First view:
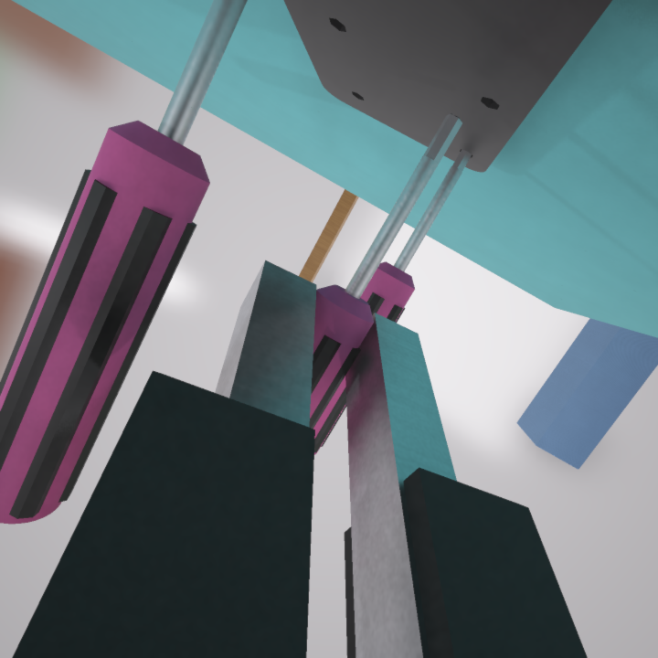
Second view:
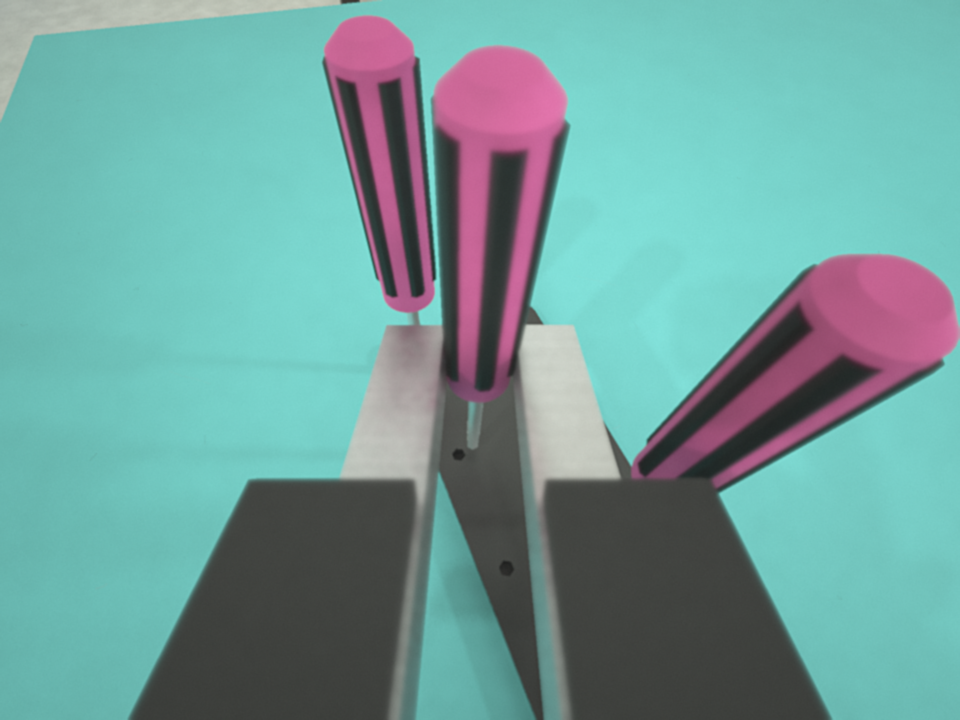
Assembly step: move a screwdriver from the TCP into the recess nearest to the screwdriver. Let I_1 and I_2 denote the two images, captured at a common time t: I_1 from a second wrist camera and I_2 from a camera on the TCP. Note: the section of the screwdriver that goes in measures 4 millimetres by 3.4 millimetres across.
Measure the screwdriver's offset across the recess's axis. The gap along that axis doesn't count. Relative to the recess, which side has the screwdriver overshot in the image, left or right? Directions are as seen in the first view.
Left
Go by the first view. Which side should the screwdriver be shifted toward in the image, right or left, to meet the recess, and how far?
Right, 4.9 mm
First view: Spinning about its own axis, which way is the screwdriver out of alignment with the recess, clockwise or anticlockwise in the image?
It's out clockwise.
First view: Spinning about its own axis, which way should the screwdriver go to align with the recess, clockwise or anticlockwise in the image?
It should go anticlockwise.
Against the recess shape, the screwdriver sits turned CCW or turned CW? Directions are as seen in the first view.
CW
